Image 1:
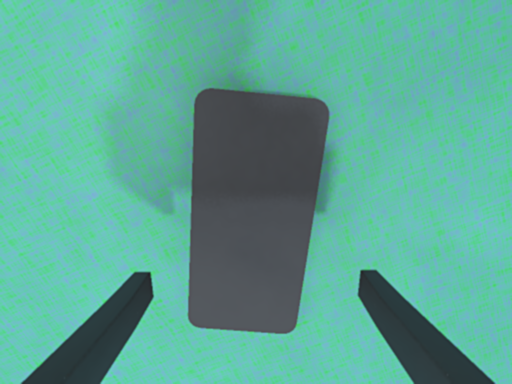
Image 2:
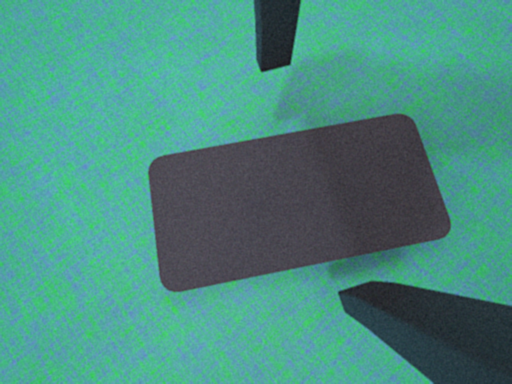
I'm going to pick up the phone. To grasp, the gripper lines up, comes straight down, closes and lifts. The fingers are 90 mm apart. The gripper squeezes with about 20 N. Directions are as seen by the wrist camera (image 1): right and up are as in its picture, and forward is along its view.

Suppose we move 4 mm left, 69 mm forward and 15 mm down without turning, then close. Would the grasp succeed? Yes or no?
Yes
